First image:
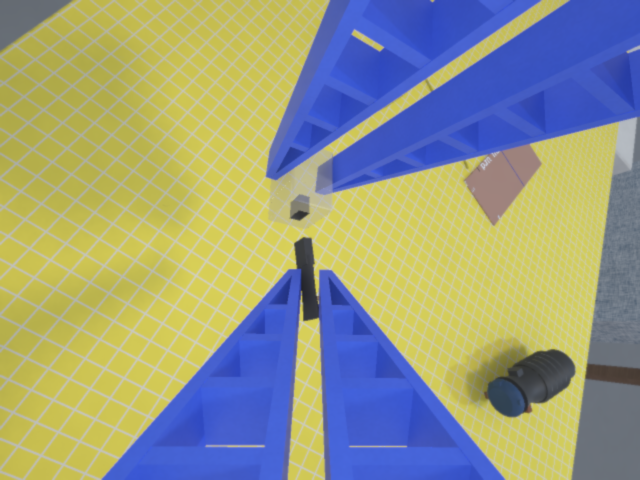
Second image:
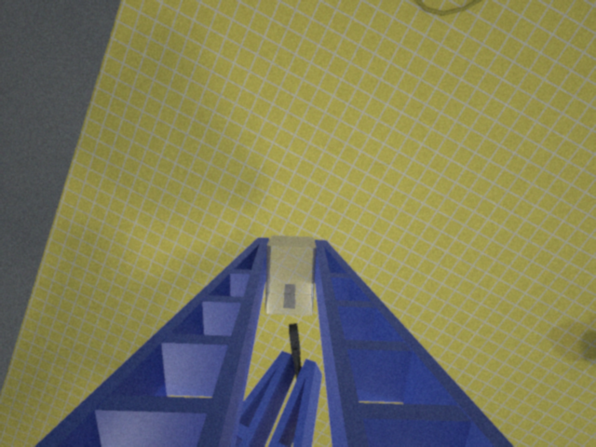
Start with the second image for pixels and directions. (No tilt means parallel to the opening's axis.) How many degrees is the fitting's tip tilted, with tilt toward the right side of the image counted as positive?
-9.1°

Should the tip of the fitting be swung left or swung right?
It should be swung right.

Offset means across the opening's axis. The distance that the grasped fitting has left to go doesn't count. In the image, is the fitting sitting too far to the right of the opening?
Yes

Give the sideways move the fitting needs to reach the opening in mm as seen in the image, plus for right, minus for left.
-1.7 mm
